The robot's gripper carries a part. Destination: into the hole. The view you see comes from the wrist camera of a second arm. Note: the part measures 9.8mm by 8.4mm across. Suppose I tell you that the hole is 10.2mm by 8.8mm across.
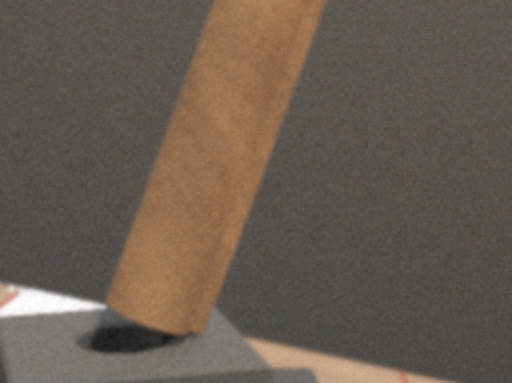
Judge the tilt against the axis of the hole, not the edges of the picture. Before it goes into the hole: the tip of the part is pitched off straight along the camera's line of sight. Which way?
Toward the lens
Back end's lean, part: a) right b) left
a
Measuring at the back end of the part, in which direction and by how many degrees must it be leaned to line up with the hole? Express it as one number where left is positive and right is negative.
+21°
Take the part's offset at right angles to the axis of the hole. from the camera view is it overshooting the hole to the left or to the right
to the right
